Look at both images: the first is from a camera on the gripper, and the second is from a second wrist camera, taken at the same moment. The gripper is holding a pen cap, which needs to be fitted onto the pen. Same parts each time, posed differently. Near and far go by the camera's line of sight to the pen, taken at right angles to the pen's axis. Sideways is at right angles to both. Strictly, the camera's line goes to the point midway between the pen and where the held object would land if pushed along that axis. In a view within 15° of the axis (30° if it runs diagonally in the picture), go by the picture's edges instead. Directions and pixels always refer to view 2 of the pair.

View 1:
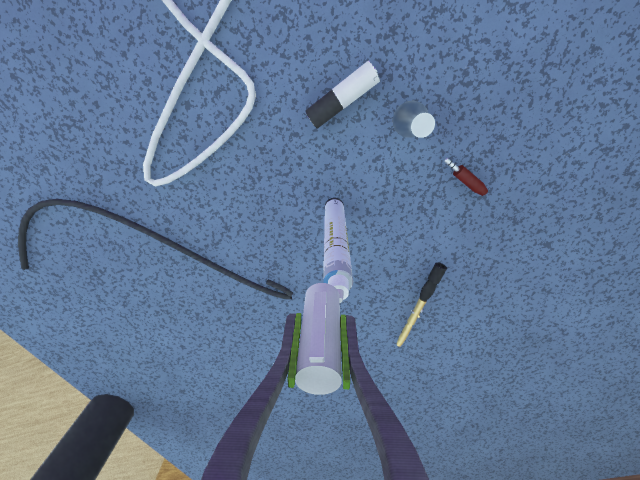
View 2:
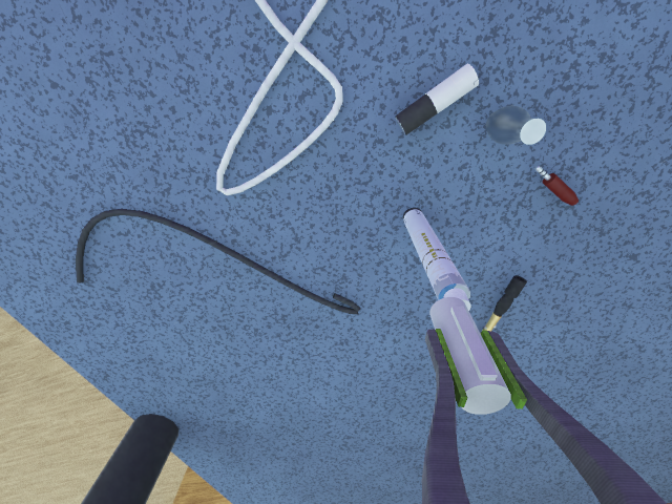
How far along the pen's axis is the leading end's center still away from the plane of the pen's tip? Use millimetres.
0 mm

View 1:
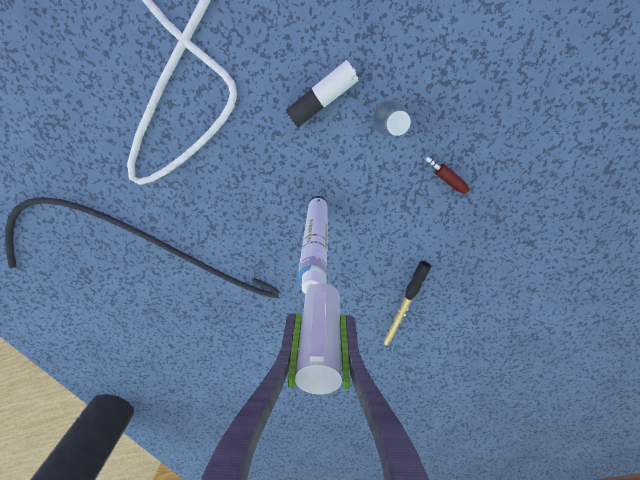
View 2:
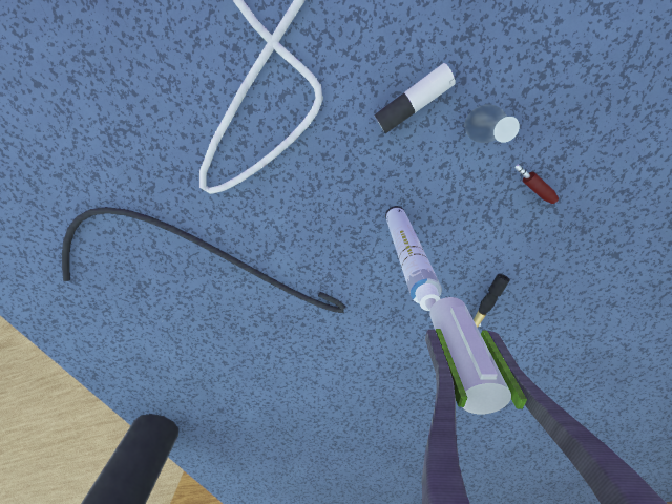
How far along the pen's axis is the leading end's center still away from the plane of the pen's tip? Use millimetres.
2 mm

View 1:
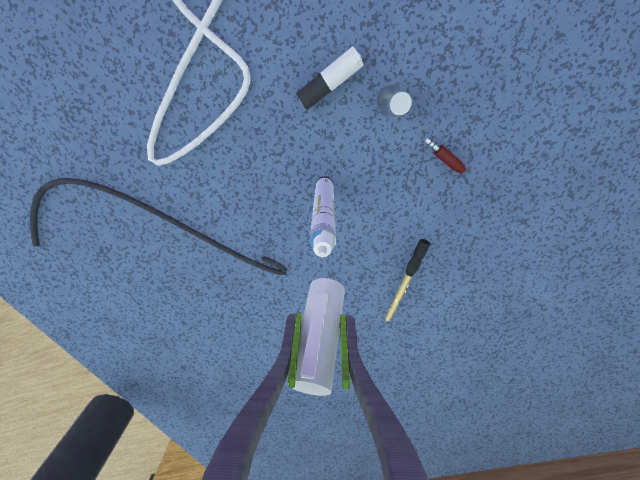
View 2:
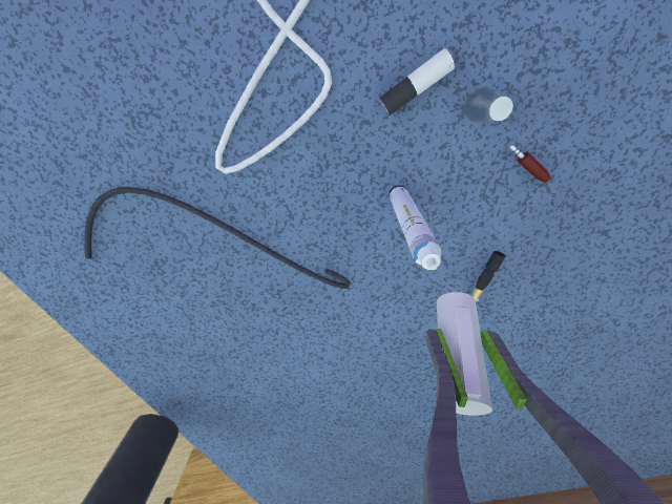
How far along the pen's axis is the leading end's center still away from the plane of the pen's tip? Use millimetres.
26 mm

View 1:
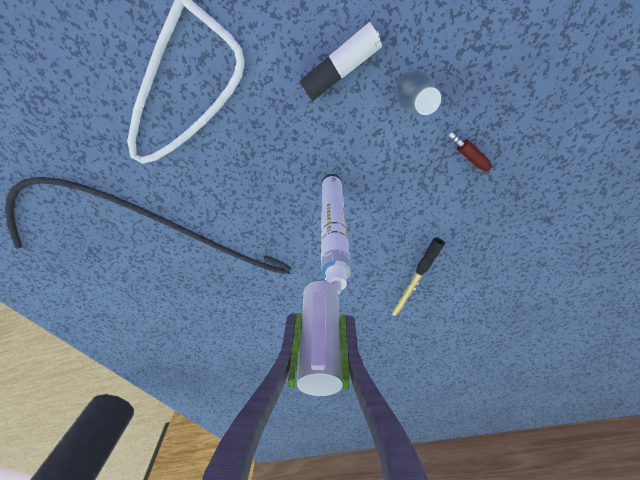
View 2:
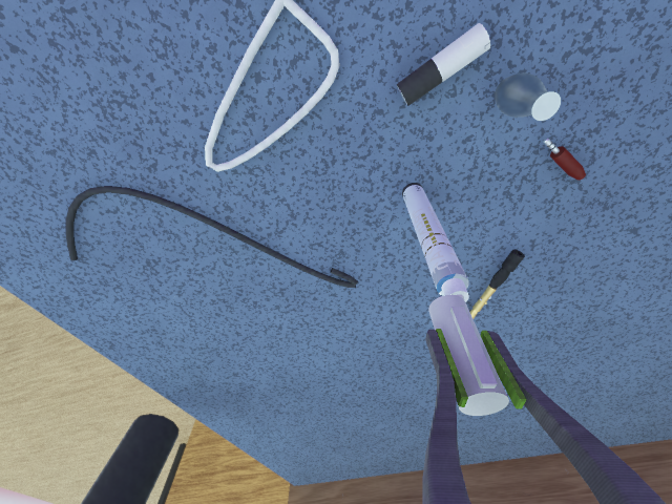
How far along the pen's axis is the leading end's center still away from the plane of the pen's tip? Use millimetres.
2 mm
